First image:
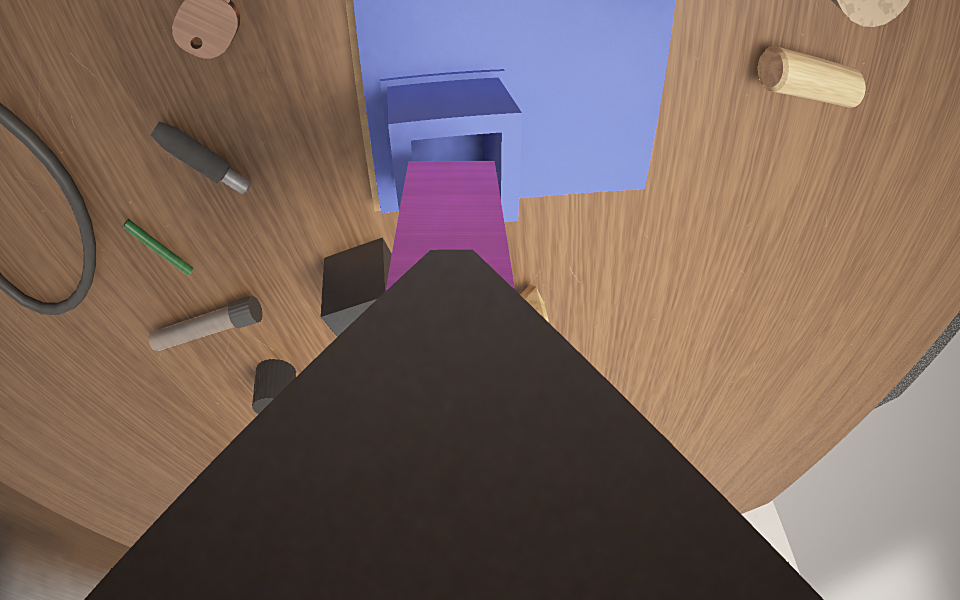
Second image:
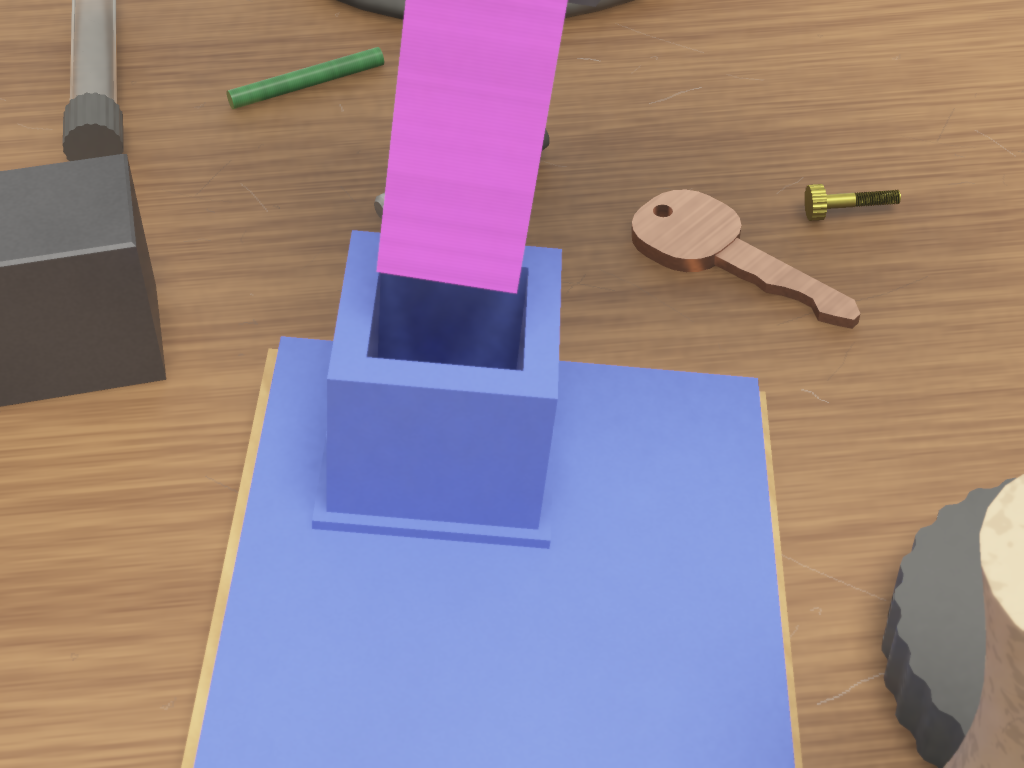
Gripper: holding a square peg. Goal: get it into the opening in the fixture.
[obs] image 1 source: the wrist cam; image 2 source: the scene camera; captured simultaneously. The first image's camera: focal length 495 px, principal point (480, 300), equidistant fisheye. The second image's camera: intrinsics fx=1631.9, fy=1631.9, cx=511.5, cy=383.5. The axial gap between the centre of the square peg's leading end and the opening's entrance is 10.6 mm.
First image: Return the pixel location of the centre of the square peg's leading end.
(451, 198)
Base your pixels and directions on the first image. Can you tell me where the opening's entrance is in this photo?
(458, 175)
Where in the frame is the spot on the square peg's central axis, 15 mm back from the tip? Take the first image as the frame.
(451, 231)
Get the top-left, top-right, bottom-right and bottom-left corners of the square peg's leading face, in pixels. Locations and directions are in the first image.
(408, 161), (494, 161), (491, 232), (412, 233)
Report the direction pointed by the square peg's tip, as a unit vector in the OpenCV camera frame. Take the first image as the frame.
[-0.04, -0.65, 0.76]
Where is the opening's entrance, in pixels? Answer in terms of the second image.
(450, 310)
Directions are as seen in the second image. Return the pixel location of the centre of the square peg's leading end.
(453, 244)
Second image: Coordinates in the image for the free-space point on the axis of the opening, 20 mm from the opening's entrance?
(458, 208)
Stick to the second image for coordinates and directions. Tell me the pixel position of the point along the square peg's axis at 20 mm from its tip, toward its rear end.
(470, 125)
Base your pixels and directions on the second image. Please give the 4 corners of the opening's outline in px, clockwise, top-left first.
(381, 254), (528, 267), (523, 370), (366, 357)
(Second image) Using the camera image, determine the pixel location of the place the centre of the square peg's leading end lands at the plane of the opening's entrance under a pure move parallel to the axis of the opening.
(449, 296)
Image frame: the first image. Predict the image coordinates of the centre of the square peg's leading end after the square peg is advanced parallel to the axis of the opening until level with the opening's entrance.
(446, 177)
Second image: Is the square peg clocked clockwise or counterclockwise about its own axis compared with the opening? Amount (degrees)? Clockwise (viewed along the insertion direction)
2° clockwise
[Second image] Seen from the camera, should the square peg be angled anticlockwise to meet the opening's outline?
Yes
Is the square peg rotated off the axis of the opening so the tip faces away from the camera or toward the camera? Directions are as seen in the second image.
toward
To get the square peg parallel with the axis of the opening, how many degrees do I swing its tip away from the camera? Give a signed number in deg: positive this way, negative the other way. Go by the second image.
7
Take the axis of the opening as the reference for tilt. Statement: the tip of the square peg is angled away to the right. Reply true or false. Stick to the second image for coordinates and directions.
false
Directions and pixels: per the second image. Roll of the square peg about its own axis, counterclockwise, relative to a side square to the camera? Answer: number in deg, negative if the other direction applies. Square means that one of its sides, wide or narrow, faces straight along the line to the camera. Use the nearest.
-1
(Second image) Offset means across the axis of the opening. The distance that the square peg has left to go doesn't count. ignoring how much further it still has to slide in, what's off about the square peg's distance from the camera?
it's too far
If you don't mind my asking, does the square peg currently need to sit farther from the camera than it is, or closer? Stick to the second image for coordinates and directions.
closer
